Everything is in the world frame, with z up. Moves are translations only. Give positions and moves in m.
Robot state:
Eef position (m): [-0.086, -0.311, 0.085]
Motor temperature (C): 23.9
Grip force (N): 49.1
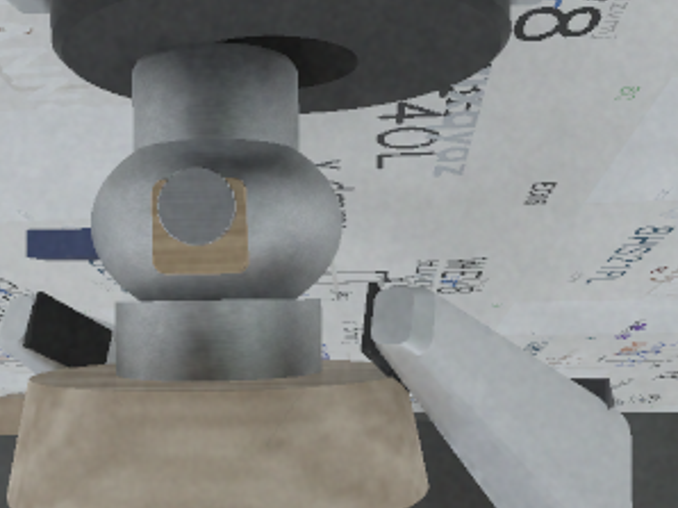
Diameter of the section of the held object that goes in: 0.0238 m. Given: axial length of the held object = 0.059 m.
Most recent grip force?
49.1 N
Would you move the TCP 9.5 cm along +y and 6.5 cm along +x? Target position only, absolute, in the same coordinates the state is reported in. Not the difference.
[-0.021, -0.216, 0.085]
